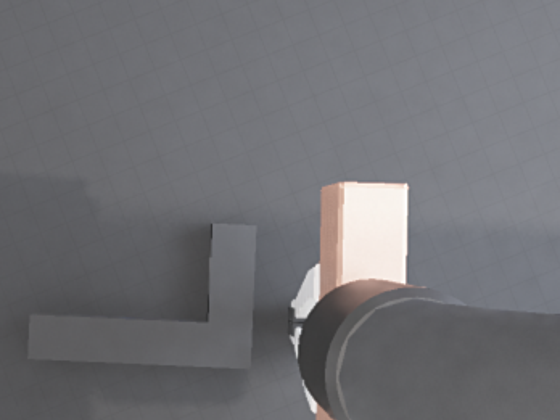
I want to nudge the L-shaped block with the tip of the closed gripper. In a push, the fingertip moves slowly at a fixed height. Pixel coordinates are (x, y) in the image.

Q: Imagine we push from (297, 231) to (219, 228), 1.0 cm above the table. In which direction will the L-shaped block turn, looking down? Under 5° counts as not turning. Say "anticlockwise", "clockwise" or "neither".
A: anticlockwise
